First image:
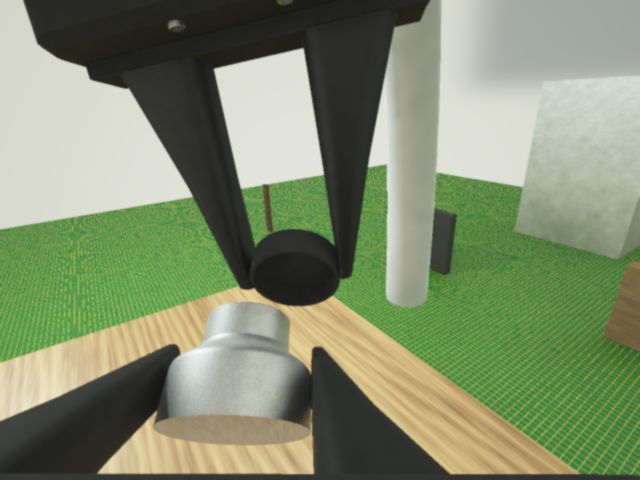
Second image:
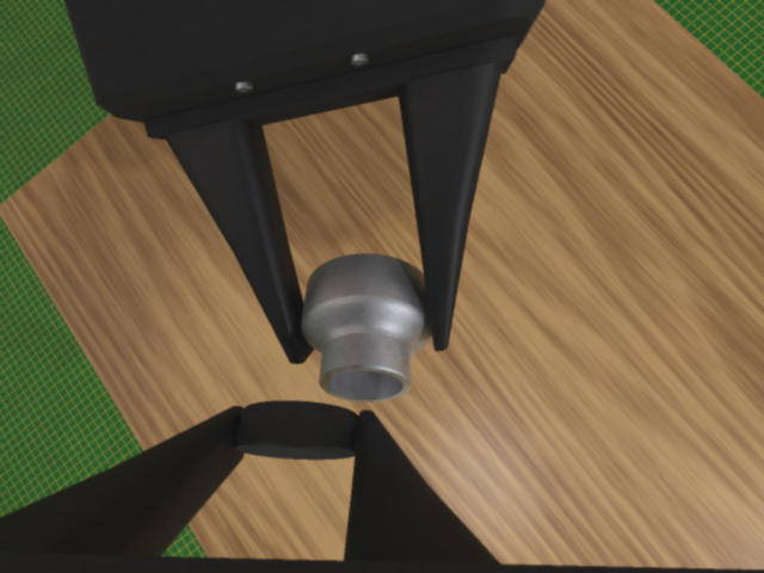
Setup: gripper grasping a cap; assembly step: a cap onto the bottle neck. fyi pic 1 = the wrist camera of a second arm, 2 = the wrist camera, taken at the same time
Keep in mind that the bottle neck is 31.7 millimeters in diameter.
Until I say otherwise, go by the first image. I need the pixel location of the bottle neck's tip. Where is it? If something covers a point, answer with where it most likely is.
[250, 320]
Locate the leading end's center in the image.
[294, 281]
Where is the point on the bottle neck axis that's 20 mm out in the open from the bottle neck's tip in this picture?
[256, 277]
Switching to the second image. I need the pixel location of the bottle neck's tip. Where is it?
[365, 386]
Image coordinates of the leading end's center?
[302, 414]
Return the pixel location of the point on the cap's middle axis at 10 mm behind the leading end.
[298, 448]
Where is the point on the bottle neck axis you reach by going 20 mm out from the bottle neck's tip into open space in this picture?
[362, 447]
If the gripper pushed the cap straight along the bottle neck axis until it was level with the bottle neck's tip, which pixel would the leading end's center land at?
[306, 378]
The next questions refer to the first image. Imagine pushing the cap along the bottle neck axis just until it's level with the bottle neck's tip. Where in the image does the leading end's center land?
[293, 308]
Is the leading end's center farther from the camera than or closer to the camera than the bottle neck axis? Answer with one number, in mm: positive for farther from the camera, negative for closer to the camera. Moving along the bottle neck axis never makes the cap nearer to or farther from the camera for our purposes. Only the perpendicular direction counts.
-12
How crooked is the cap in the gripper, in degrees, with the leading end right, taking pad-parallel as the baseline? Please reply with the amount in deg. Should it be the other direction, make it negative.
0.0
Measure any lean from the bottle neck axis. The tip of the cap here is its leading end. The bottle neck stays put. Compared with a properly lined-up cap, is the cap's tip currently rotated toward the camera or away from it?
The tip is rotated 5.5° toward the camera.
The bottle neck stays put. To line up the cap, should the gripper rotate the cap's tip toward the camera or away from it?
Rotate the tip 5.5° away from the camera.
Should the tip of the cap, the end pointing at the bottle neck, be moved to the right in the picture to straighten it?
Yes
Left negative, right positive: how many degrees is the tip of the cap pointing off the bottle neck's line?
-2.5°
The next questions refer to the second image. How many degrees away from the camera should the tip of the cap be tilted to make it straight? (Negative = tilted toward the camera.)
6.1°
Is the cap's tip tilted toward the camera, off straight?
Yes.
